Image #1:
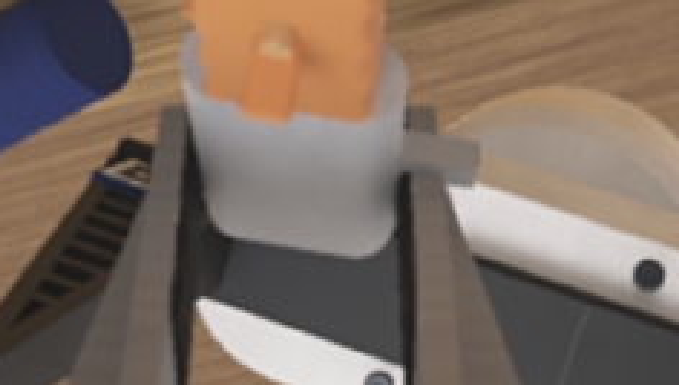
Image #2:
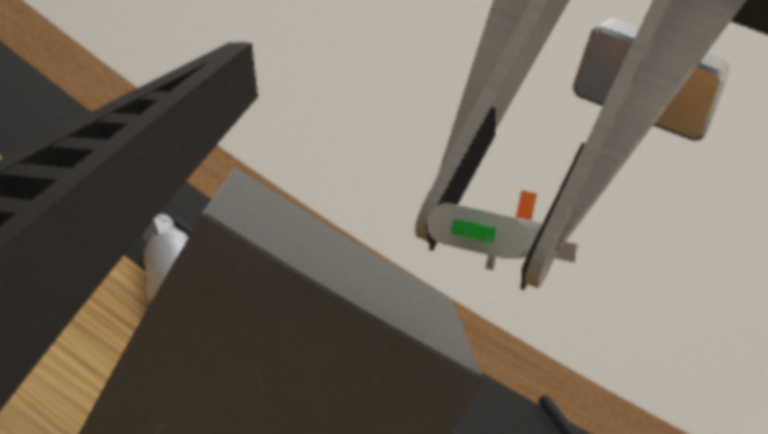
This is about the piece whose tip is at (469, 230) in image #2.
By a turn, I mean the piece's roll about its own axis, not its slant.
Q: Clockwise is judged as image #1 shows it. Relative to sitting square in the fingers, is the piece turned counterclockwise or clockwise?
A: clockwise

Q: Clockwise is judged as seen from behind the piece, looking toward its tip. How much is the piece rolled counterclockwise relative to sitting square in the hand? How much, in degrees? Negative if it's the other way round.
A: -9.9

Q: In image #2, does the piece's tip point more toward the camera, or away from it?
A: toward
